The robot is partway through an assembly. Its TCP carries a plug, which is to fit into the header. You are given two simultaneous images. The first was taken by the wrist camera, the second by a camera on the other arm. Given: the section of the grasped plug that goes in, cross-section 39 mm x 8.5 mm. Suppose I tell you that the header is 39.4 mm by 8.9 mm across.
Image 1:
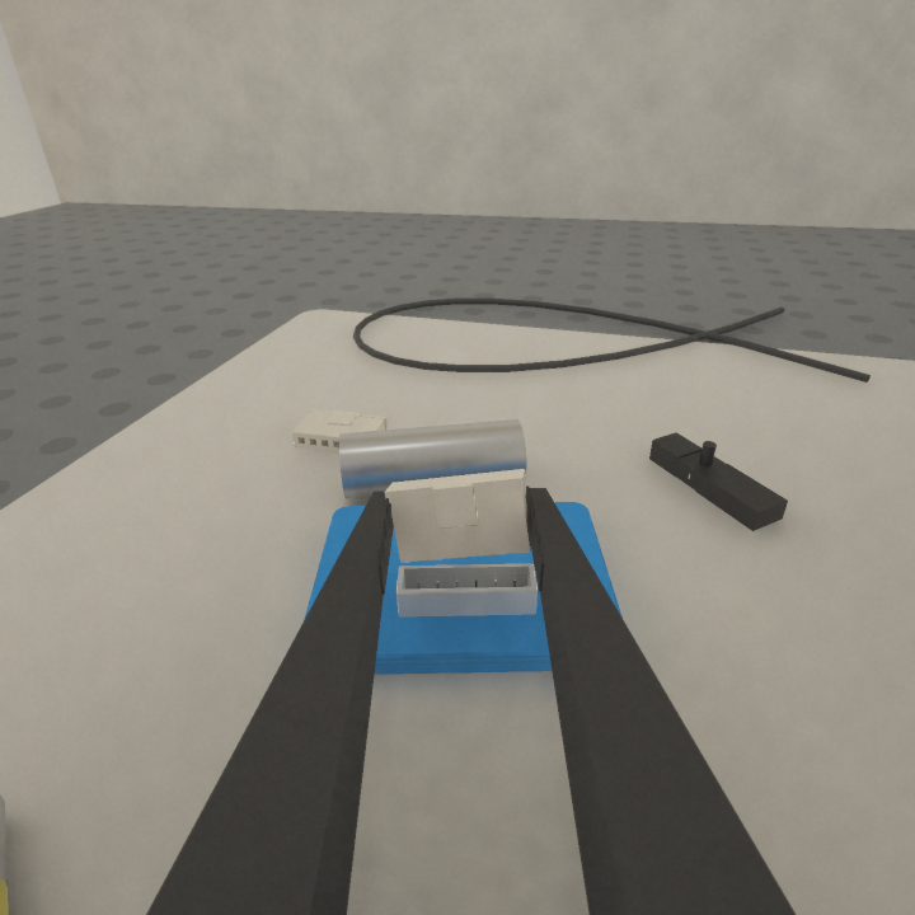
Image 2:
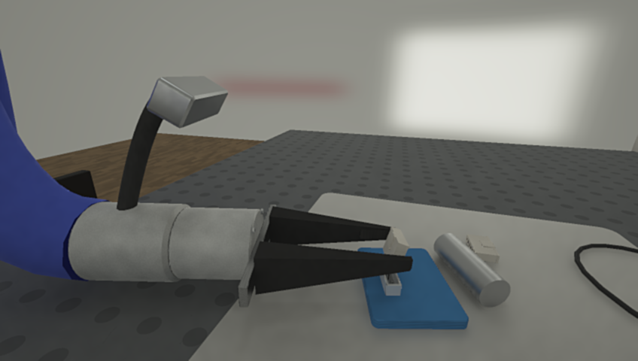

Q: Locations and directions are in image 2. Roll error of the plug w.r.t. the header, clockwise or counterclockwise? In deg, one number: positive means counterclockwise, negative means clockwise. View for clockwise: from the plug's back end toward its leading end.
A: -8
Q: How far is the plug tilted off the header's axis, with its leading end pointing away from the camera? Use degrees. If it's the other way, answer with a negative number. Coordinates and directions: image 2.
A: -13
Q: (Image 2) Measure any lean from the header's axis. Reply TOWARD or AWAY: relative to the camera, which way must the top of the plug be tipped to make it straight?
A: TOWARD
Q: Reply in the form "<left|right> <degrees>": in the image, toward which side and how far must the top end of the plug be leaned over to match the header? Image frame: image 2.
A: left 15
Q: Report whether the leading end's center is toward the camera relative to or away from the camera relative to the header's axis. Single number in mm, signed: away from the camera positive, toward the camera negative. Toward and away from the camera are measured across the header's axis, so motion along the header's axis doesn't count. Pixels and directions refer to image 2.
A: 0.0
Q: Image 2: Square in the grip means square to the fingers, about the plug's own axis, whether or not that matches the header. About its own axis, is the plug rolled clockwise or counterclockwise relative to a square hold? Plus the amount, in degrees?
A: 9 deg clockwise
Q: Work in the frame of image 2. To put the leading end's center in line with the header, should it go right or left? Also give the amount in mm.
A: 0.2 mm left
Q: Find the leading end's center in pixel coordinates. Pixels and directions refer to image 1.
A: (466, 552)
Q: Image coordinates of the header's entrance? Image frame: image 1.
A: (466, 577)
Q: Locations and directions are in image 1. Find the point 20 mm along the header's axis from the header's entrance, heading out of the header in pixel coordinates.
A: (465, 526)
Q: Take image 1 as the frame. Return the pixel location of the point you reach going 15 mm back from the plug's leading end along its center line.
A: (458, 505)
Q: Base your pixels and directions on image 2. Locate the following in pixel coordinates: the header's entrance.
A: (388, 269)
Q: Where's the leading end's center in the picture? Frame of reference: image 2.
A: (389, 259)
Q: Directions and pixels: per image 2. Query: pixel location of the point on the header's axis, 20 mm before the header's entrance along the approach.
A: (390, 249)
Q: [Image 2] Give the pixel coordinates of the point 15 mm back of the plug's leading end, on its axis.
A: (396, 243)
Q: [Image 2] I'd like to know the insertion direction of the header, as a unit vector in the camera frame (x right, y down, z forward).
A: [-0.02, 0.94, 0.34]
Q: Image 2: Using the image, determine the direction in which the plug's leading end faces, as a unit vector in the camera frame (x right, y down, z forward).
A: [-0.32, 0.93, 0.19]
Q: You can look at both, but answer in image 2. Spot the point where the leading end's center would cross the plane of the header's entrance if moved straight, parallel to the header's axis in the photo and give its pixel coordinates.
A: (388, 269)
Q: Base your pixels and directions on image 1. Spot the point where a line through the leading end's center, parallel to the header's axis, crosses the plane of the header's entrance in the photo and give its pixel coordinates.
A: (466, 577)
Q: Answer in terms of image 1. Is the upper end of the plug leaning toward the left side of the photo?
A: Yes
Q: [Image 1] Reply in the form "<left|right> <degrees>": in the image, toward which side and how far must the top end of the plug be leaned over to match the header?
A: right 8
